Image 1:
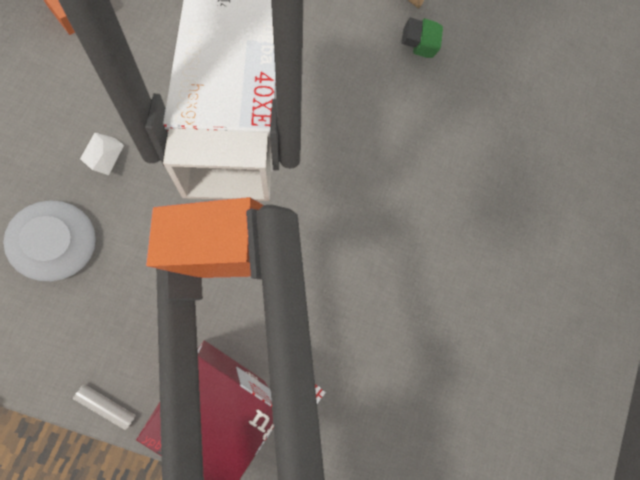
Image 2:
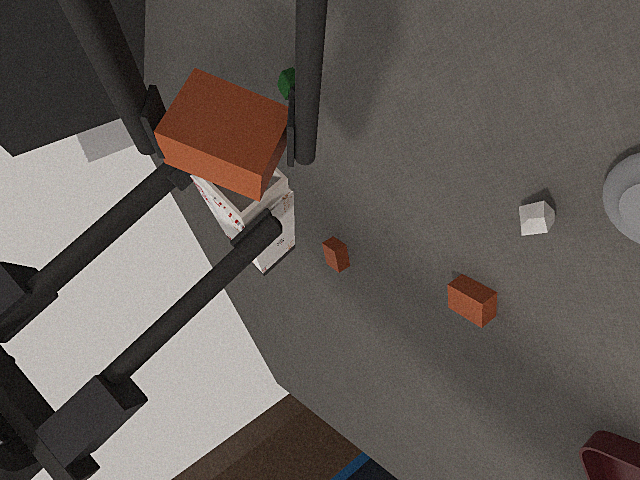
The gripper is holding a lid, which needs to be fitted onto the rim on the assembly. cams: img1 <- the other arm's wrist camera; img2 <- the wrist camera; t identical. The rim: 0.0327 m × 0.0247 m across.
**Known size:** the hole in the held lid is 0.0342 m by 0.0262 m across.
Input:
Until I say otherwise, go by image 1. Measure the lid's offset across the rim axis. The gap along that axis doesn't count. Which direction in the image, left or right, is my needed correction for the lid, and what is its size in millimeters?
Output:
Left, 3 mm
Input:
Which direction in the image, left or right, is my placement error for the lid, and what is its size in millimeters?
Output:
Right, 3 mm
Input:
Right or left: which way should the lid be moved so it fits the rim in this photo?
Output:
left
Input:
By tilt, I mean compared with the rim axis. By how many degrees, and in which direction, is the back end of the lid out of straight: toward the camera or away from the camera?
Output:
8°, away from the camera
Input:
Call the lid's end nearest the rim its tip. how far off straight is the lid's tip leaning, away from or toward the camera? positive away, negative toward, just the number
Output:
-8°
